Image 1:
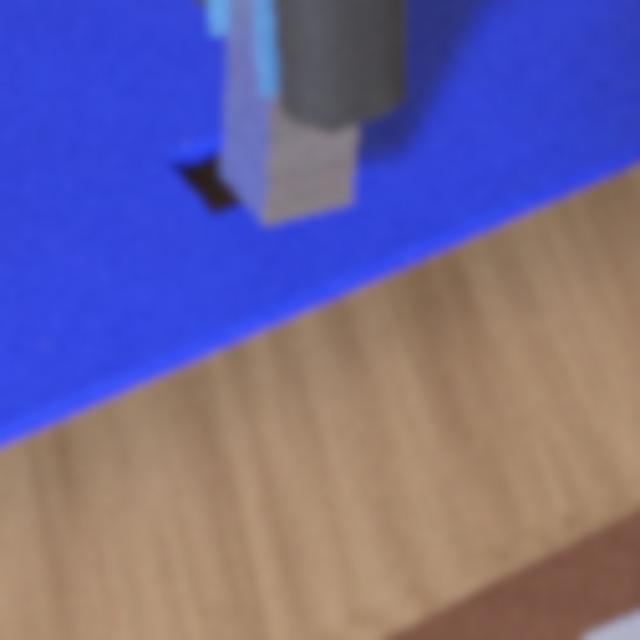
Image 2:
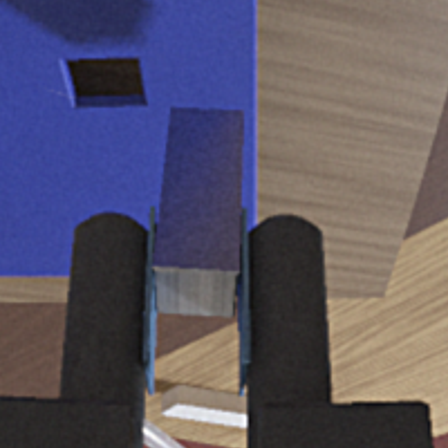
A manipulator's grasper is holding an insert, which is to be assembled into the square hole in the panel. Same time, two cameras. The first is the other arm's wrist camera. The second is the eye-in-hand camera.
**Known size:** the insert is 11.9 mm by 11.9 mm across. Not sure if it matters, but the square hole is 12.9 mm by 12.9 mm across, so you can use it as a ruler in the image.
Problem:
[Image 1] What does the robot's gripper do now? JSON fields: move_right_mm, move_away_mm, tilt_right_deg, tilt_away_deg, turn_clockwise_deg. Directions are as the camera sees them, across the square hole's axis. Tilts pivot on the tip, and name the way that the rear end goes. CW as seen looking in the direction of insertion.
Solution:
{"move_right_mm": -6.2, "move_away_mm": 16.5, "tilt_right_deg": -6, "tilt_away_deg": -6, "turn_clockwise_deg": -4}
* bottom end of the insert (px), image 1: [286, 192]
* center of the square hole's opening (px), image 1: [234, 167]
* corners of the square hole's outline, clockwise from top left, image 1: [167, 158], [253, 124], [302, 177], [214, 213]
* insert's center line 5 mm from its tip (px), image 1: [288, 158]
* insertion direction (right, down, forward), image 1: [0.02, 0.77, 0.63]
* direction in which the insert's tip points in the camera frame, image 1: [-0.08, 0.83, 0.55]
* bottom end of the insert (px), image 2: [207, 131]
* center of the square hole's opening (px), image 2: [104, 83]
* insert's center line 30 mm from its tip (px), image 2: [196, 284]
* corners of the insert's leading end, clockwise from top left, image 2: [173, 106], [241, 110], [238, 155], [174, 152]
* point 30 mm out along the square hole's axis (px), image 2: [91, 237]
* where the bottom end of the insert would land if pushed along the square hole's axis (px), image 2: [207, 87]
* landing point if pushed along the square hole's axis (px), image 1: [289, 249]

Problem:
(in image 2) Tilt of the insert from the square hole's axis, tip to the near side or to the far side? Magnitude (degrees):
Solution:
far side, 8°

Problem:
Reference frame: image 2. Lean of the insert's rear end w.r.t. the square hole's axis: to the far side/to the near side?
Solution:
near side

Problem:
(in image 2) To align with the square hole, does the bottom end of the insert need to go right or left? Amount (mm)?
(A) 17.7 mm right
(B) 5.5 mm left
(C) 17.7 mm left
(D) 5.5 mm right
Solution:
C

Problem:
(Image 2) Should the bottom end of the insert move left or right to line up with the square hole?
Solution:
left
